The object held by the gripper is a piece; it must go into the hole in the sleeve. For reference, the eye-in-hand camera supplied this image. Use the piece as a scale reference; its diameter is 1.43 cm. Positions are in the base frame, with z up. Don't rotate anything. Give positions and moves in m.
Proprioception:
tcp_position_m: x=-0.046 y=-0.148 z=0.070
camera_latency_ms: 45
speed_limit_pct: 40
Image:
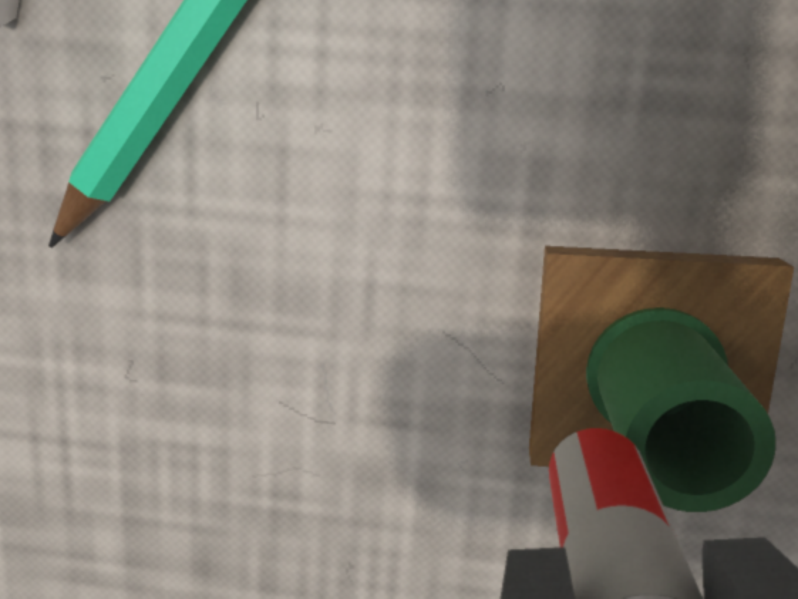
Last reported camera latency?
45 ms

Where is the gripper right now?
x=-0.046 y=-0.148 z=0.070

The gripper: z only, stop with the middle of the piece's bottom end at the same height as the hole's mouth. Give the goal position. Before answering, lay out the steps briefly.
Now at x=-0.046 y=-0.148 z=0.070
Move by x=0.000 y=0.000 z=-0.005
x: -0.046 + 0.000 = -0.046
y: -0.148 + 0.000 = -0.148
z: 0.070 - 0.005 = 0.065
Answer: x=-0.046 y=-0.148 z=0.065
